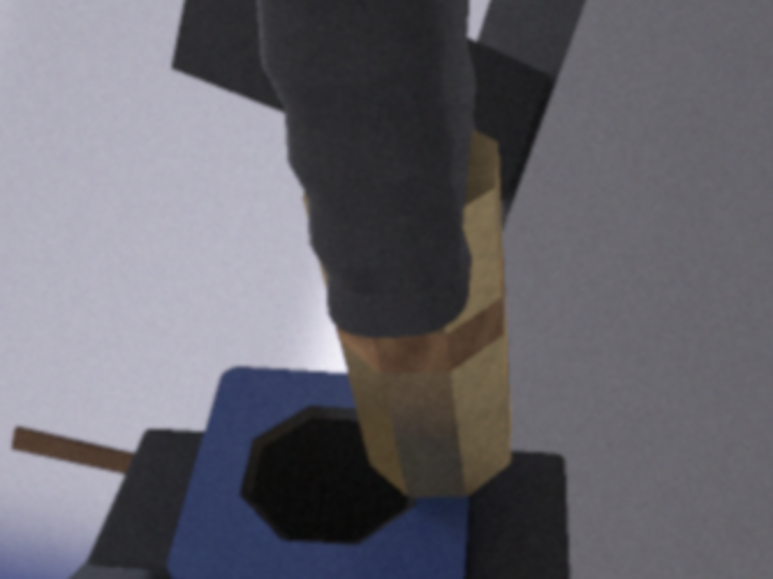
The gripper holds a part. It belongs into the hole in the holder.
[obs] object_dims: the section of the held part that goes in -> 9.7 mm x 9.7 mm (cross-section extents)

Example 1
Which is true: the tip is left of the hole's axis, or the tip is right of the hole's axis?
Right

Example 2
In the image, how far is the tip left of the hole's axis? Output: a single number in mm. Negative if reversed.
-7.9

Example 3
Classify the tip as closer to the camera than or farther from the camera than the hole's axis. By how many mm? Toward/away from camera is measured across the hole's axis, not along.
Farther, 1.2 mm

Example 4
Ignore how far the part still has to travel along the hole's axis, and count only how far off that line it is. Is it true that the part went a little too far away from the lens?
Yes

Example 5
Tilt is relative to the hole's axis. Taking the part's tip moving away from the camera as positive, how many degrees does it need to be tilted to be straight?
2.1°

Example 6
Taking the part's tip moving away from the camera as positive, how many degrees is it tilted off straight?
-2.1°
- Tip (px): (442, 446)
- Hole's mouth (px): (332, 471)
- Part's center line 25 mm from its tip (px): (388, 86)
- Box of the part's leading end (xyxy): [376, 398, 508, 497]
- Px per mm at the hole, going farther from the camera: 11.1
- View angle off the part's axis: 42.6°

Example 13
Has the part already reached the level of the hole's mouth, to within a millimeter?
Yes
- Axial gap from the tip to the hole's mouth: 0.7 mm
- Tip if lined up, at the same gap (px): (331, 465)
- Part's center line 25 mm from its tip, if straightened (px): (449, 91)
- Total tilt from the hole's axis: 6.8°
